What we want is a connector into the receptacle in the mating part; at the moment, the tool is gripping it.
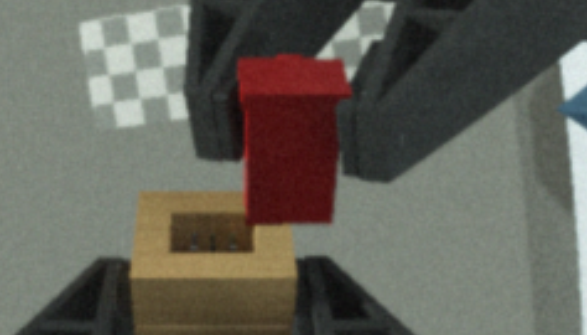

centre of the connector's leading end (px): (287, 207)
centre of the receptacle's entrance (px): (213, 232)
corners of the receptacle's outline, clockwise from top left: (171, 212), (255, 211), (257, 252), (168, 253)
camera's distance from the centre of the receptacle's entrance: 11.5 cm
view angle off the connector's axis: 51°
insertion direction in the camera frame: [0.00, 0.88, 0.47]
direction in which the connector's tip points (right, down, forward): [0.00, 0.88, 0.47]
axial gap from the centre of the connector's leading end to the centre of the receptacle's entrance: 6.3 mm
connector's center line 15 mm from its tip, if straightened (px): (292, 104)
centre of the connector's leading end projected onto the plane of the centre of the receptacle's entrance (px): (284, 245)
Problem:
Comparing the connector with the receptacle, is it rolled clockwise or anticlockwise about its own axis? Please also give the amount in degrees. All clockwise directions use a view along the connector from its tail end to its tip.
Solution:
0°
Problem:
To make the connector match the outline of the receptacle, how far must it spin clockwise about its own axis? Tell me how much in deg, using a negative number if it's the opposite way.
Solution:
0
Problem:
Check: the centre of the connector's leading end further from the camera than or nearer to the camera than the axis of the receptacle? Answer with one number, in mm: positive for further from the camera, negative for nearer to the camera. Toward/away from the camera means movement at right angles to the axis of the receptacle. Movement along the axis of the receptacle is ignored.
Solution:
-2.3
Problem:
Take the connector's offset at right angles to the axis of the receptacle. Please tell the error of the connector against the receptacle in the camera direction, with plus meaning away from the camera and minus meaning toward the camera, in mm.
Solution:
-2.3 mm
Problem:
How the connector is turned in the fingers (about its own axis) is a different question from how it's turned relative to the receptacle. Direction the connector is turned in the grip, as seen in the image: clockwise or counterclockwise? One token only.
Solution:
counterclockwise
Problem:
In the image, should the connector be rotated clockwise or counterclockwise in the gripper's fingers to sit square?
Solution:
clockwise
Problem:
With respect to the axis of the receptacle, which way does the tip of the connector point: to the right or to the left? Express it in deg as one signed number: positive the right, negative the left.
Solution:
0
